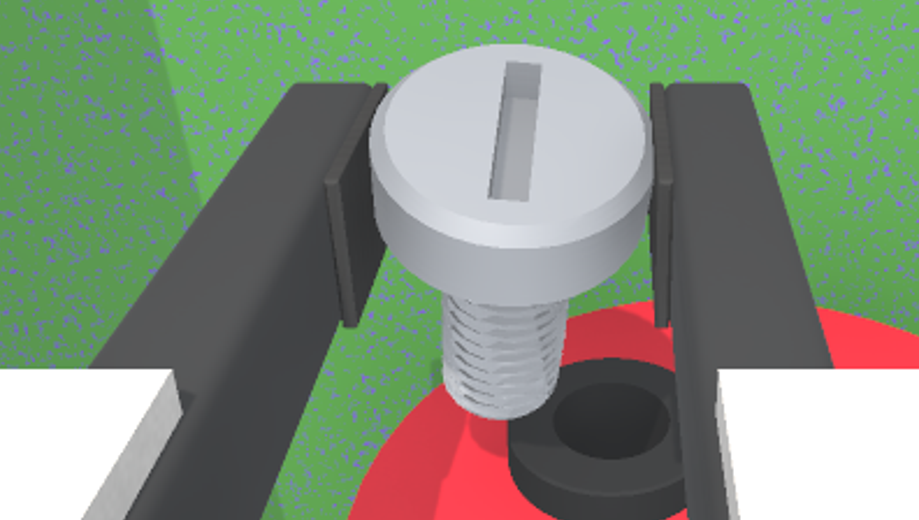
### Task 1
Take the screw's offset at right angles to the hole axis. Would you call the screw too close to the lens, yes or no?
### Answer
Yes
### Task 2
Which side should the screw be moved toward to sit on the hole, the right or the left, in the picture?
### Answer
right
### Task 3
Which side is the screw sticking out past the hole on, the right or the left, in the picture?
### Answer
left
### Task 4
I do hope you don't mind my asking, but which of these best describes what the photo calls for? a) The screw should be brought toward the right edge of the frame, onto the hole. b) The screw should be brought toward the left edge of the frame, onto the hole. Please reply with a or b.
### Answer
a
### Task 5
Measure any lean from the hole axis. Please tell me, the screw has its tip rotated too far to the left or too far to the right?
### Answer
Too far to the left.
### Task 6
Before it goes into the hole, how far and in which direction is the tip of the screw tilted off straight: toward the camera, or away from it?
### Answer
20° away from the camera
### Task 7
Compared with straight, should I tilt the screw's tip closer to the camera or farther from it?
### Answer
Closer to the camera.
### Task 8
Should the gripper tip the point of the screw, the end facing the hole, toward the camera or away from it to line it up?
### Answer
Toward the camera
